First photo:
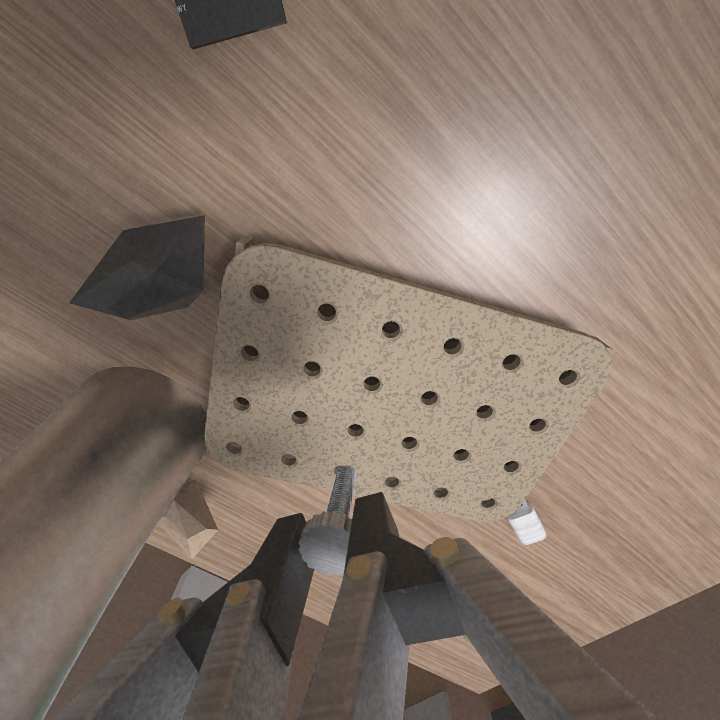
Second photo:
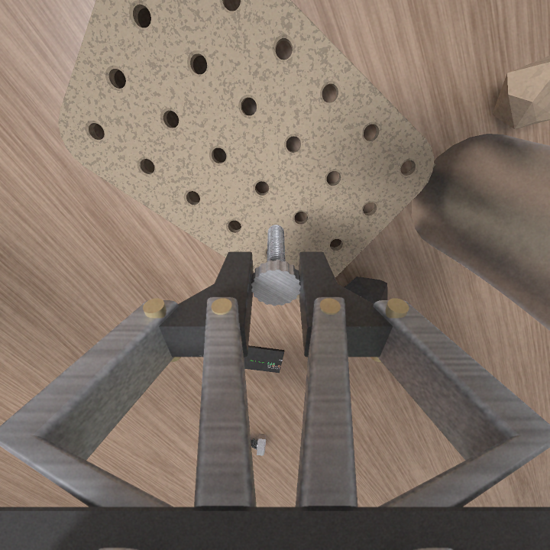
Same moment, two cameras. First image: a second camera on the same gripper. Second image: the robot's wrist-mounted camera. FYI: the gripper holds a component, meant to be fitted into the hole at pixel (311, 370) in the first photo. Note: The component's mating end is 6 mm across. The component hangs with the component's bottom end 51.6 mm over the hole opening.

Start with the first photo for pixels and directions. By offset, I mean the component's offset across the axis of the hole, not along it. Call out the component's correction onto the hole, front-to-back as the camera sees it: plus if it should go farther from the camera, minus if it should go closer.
-3.8 mm

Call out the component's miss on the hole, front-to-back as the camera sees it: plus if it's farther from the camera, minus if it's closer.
+3.8 mm

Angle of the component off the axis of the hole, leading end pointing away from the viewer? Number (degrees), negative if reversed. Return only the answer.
10

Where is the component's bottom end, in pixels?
(346, 473)

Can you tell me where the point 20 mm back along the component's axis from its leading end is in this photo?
(336, 519)

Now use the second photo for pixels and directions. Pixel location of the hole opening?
(301, 218)

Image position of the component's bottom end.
(276, 231)

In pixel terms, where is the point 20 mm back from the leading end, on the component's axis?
(276, 266)

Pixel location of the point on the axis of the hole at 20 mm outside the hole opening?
(303, 231)

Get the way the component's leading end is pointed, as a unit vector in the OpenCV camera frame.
[0.00, -0.66, 0.75]

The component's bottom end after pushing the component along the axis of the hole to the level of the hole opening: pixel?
(277, 196)

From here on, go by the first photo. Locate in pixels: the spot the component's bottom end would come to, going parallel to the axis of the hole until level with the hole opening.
(351, 383)
